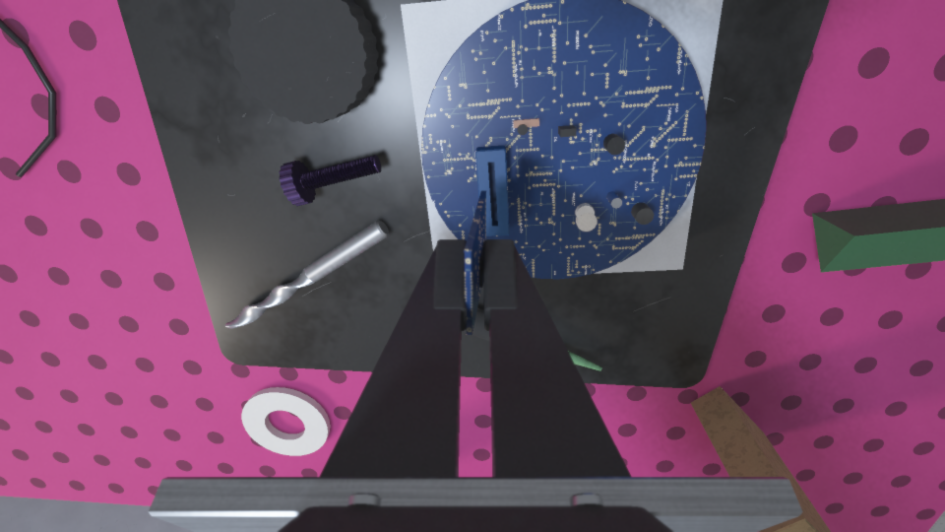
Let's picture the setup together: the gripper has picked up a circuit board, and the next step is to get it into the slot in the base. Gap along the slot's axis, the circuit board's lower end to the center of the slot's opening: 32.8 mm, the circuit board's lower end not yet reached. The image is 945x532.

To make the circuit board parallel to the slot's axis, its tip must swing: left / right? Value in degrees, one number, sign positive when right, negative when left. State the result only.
-3
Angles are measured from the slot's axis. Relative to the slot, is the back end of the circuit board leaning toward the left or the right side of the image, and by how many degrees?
Toward the left side, 3 degrees
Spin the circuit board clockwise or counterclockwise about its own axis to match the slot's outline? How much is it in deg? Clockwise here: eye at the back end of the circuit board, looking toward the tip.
Counterclockwise, 4°
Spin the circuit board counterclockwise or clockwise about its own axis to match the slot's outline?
Counterclockwise
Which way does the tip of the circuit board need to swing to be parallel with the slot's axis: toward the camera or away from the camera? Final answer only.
Away
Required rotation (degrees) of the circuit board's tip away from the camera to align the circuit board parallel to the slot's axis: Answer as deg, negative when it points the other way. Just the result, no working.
4
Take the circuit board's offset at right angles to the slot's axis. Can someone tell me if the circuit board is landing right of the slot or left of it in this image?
It's landing left of it.
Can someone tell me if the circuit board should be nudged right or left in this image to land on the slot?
It should be nudged right.
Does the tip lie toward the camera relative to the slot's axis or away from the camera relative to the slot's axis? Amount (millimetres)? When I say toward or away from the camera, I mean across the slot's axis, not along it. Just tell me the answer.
Away, 0.4 mm
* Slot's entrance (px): (493, 195)
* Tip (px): (483, 227)
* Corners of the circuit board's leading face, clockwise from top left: (481, 190), (486, 190), (486, 261), (481, 261)
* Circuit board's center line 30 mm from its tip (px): (472, 277)
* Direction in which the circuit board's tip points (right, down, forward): [0.11, -0.50, 0.86]
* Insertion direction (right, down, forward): [0.05, -0.45, 0.89]
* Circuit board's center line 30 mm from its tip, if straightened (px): (479, 271)
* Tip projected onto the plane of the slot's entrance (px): (486, 195)
